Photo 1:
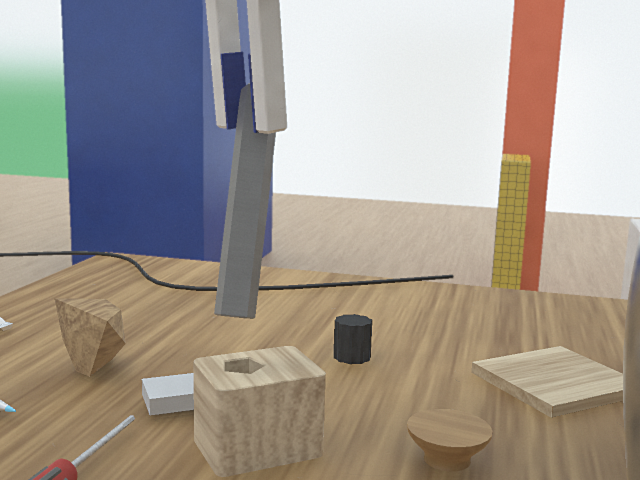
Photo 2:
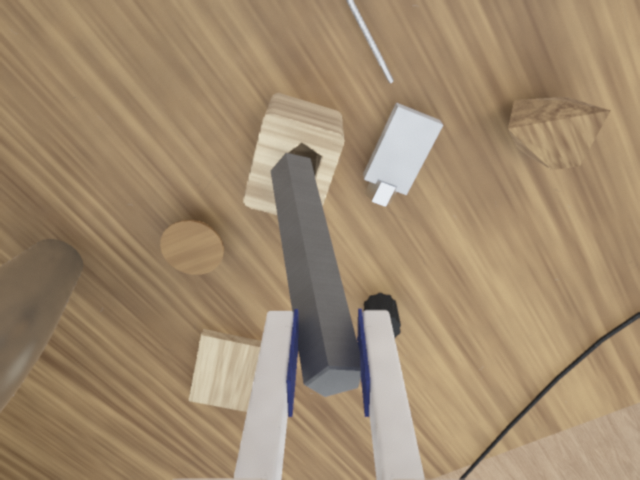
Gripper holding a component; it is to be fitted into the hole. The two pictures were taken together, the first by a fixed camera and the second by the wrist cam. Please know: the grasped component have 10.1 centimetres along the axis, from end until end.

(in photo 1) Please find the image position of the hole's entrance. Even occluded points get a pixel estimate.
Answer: (242, 365)
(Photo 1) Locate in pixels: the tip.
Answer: (234, 317)
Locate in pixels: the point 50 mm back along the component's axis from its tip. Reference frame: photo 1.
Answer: (247, 202)
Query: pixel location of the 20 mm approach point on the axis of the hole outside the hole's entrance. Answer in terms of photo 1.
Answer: (242, 322)
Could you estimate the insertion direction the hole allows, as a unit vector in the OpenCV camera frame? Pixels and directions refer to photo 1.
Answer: [-0.03, 0.98, 0.21]
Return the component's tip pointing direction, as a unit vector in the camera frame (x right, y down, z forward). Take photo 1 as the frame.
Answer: [-0.10, 0.99, -0.10]
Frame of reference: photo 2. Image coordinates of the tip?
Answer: (291, 168)
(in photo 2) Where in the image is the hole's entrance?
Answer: (302, 162)
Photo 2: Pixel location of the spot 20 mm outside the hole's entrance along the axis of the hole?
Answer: (300, 179)
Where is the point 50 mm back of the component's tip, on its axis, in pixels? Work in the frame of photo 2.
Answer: (309, 253)
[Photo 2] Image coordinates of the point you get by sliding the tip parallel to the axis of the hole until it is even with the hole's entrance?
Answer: (295, 148)
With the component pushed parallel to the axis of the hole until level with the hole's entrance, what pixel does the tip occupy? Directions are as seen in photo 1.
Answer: (234, 371)
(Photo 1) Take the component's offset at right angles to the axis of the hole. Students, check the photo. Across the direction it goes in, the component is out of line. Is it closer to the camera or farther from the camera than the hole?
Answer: Closer
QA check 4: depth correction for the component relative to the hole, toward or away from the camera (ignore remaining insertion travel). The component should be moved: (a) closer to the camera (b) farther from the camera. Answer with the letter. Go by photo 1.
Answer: b
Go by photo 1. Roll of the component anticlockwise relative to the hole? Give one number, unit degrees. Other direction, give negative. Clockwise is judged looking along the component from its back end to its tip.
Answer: +14.0
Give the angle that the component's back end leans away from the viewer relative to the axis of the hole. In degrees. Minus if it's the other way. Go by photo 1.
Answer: +17.6
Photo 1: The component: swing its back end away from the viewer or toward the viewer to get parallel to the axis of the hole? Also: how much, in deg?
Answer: toward, 17.6°
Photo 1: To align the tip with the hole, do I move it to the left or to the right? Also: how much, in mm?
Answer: right, 4 mm
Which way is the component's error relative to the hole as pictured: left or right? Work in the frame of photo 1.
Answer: Left
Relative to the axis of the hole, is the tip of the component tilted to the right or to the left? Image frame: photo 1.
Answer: left
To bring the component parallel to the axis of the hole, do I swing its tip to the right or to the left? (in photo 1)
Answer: right
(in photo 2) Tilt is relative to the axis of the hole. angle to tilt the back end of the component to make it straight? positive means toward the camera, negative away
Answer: +13.9°
